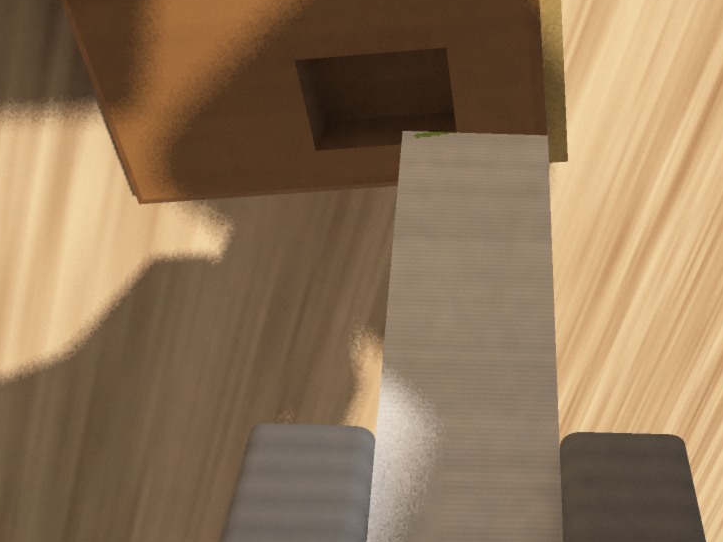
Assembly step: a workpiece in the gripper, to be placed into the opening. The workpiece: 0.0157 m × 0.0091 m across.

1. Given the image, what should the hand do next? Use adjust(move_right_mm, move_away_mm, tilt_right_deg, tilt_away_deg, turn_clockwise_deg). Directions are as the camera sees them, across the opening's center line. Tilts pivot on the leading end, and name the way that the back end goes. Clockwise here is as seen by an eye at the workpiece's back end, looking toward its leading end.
adjust(-12.5, 4.1, -4, -15, -7)
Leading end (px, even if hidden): [474, 161]
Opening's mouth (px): [378, 101]
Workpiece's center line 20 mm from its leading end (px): [471, 301]
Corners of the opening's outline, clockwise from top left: [294, 60], [446, 47], [457, 140], [315, 150]
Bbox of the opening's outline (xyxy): [294, 47, 457, 150]
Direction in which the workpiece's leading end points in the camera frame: [0.01, -0.83, 0.56]
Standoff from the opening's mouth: 18.7 mm
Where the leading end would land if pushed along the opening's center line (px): [479, 90]
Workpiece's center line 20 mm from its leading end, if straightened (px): [467, 262]
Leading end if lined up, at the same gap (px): [360, 173]
